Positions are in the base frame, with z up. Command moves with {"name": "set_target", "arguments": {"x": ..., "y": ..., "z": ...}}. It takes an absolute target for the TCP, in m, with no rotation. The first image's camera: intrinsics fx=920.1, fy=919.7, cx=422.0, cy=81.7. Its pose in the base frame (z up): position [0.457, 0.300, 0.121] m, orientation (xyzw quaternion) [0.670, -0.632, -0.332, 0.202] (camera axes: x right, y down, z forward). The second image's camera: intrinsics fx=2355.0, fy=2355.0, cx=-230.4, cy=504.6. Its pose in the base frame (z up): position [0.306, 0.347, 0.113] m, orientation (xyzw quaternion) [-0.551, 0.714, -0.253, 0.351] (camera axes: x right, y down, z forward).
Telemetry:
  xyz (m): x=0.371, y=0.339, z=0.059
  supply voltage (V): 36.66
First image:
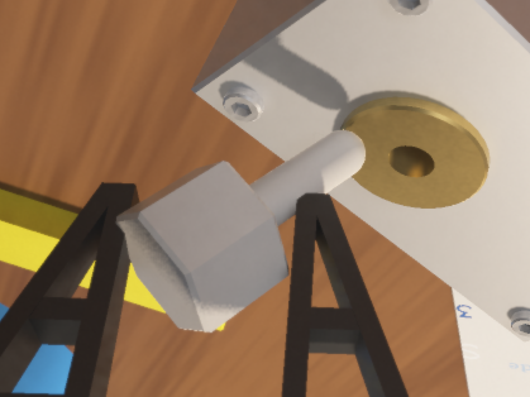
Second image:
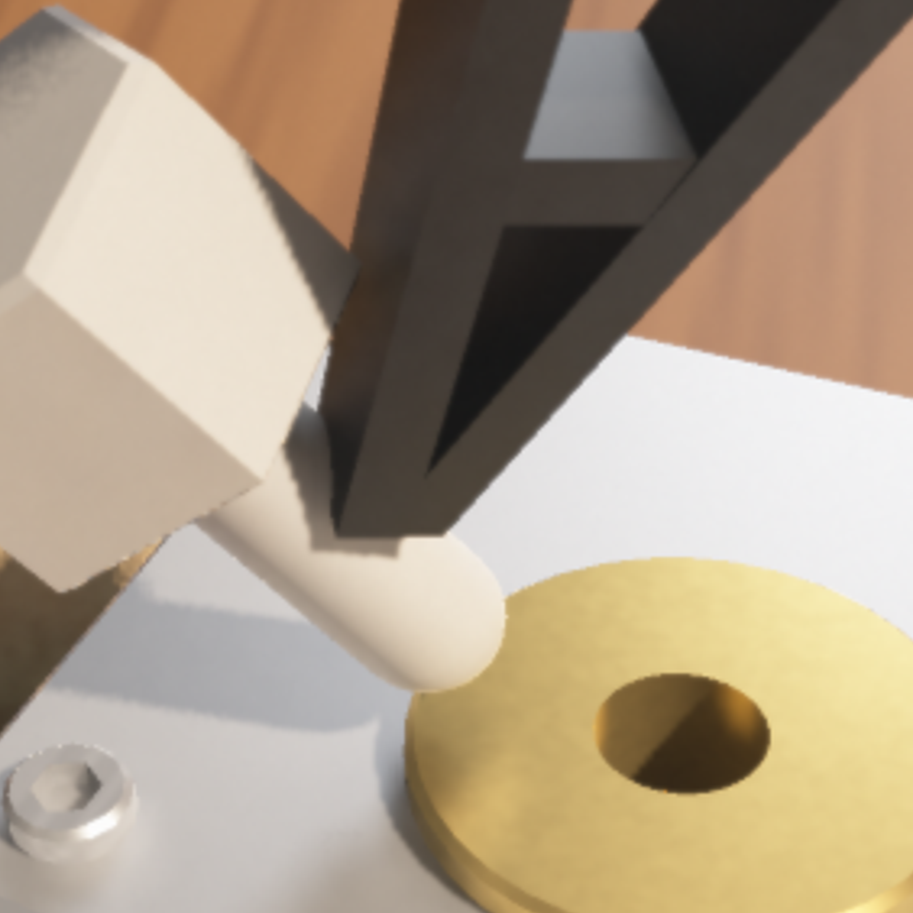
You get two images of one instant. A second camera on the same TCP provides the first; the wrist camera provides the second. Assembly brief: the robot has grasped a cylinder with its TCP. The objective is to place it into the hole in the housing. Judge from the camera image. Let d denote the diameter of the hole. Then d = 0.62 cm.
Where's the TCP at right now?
x=0.371, y=0.339, z=0.059
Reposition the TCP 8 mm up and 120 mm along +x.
{"name": "set_target", "arguments": {"x": 0.491, "y": 0.339, "z": 0.067}}
